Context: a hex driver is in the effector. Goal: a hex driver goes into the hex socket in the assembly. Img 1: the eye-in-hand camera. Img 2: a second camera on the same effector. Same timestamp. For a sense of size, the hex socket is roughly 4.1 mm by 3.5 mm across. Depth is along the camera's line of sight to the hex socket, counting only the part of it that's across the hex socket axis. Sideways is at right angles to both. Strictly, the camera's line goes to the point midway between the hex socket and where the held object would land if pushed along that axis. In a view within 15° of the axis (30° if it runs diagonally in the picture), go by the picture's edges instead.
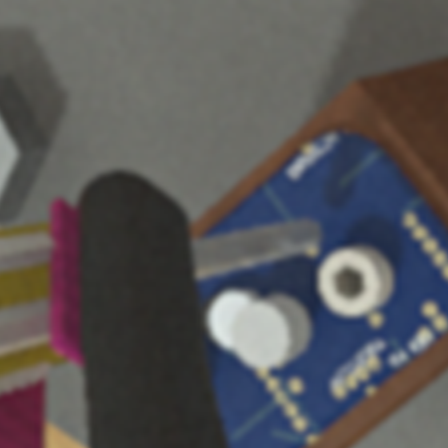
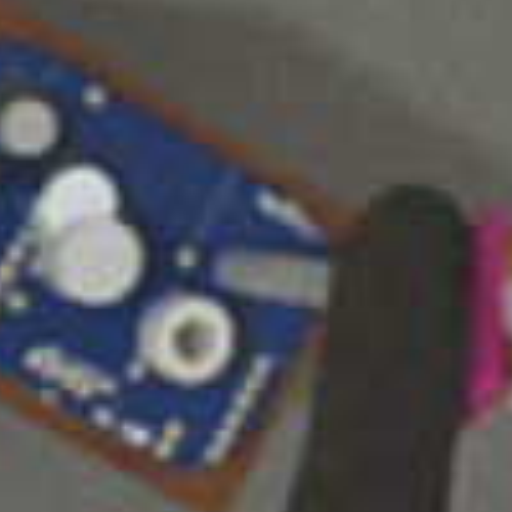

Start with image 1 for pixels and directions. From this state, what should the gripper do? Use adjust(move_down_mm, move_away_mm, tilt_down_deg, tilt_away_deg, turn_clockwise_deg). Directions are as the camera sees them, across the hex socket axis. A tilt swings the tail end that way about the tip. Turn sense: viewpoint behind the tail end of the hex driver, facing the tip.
adjust(6.2, -2.8, 0, -1, 7)
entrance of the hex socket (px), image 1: (349, 282)
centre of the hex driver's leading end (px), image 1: (309, 233)
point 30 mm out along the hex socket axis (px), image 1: (253, 314)
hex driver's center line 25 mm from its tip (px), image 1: (224, 253)
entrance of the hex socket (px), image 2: (193, 340)
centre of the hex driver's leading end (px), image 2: (230, 269)
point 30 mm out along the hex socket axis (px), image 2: (311, 377)
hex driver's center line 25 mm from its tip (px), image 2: (327, 285)
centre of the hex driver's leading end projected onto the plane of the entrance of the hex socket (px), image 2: (230, 269)
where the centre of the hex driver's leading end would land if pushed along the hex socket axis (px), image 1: (309, 233)
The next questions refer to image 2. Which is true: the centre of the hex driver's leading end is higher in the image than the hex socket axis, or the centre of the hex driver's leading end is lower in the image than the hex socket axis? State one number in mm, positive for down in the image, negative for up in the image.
-6.6
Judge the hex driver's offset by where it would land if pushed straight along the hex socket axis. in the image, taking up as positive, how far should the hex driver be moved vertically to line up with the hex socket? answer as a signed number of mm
-6.6 mm
